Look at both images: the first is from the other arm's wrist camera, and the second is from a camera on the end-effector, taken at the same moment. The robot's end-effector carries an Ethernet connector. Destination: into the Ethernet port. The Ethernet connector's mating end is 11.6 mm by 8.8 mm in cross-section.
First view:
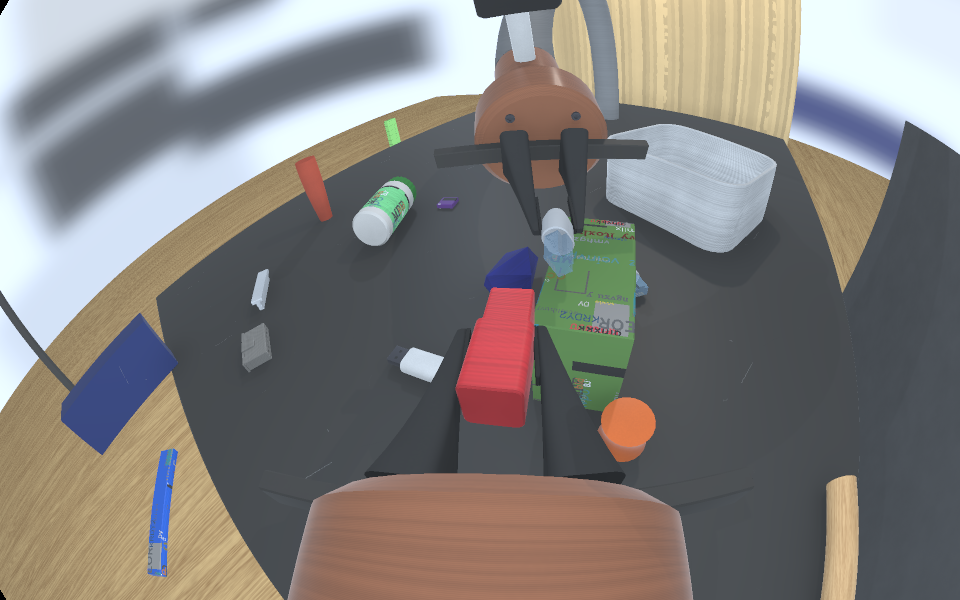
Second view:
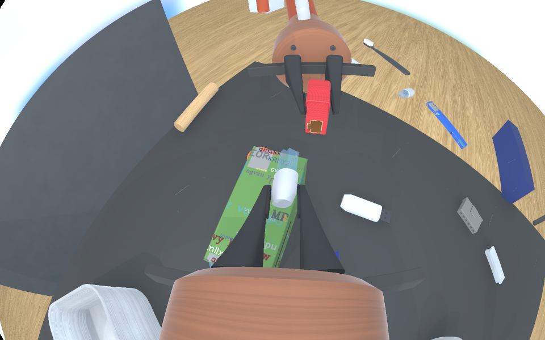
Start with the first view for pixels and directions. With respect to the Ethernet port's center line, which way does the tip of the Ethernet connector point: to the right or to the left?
right

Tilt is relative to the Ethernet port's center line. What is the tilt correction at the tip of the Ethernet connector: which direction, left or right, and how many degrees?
Left, 3°

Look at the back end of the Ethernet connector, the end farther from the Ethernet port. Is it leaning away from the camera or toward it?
Toward it

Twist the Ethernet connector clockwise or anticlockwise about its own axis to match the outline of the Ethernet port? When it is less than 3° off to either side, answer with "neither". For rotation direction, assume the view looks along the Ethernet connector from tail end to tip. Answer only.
anticlockwise

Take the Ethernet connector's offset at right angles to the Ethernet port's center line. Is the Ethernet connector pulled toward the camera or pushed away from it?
pulled

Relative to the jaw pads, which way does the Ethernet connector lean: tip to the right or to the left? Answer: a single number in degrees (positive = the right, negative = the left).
-7

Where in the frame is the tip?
(558, 265)

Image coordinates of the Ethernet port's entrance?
(513, 305)

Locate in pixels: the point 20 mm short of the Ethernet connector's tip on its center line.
(557, 235)

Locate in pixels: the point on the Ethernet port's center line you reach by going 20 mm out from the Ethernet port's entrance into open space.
(520, 272)

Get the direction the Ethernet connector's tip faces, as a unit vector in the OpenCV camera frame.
[-0.15, 0.73, -0.67]

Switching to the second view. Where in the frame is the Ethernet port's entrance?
(316, 126)

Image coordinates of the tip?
(289, 154)

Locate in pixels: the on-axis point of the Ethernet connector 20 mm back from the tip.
(285, 182)

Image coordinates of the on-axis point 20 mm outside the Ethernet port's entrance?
(313, 151)

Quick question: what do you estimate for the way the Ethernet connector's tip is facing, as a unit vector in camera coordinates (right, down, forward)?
[0.16, -0.83, 0.53]

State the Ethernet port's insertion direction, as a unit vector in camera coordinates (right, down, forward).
[0.18, -0.89, 0.42]

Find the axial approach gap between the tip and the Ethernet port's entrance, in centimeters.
2.5

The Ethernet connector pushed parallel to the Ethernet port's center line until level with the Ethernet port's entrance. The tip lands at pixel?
(294, 124)

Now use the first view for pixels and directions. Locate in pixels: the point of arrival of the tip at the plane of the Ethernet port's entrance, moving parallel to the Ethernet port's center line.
(556, 306)
